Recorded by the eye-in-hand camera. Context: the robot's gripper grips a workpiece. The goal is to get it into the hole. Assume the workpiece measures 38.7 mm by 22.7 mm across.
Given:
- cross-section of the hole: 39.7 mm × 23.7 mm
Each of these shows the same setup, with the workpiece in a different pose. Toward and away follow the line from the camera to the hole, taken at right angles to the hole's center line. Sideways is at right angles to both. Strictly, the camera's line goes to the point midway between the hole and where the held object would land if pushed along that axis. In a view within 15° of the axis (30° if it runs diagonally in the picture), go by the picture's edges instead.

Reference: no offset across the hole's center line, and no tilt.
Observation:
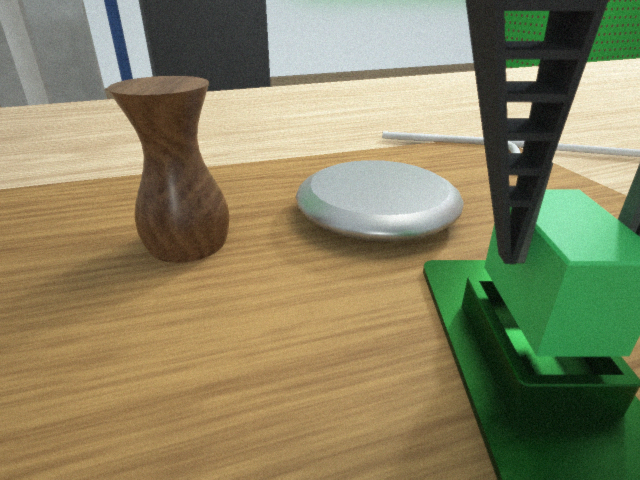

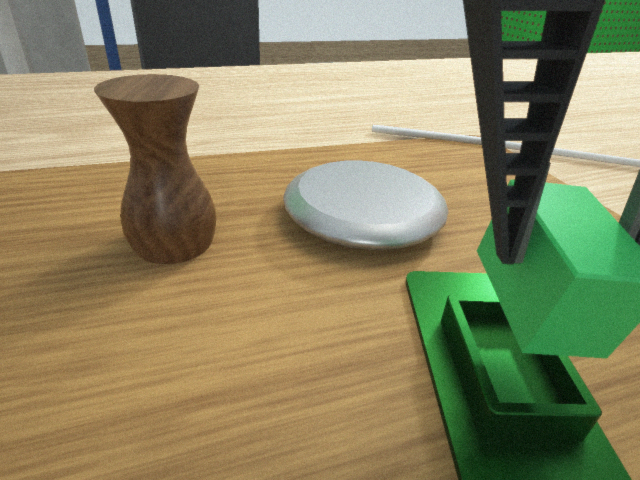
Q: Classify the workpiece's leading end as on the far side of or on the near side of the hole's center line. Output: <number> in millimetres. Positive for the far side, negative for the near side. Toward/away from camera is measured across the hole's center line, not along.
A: 2.9
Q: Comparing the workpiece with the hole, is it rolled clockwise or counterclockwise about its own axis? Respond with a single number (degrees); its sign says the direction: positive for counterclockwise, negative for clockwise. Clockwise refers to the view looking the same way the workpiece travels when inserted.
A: 0.8
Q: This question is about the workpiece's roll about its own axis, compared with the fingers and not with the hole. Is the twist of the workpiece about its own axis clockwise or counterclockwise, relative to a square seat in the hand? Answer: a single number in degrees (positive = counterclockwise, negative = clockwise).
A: 1.0

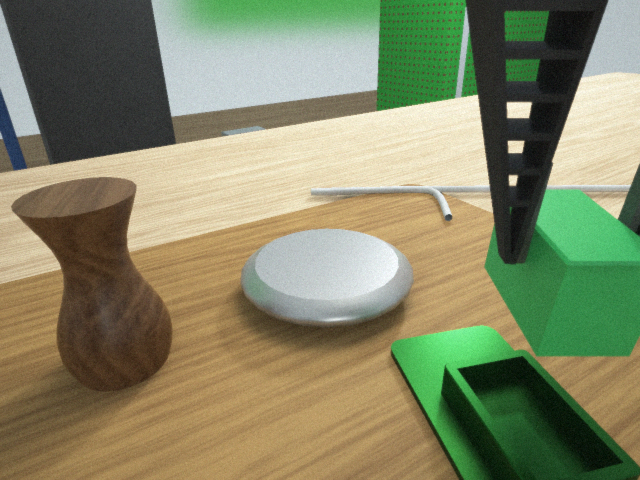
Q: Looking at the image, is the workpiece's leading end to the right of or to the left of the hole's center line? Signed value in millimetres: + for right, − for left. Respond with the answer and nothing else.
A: -2.6
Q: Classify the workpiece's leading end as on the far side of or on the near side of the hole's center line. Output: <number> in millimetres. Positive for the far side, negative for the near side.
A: 13.4
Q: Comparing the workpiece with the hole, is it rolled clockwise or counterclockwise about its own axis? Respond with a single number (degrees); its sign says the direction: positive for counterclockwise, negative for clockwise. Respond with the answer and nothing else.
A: -13.0
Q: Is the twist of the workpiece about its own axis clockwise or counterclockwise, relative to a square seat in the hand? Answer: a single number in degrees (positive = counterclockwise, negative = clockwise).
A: 0.0
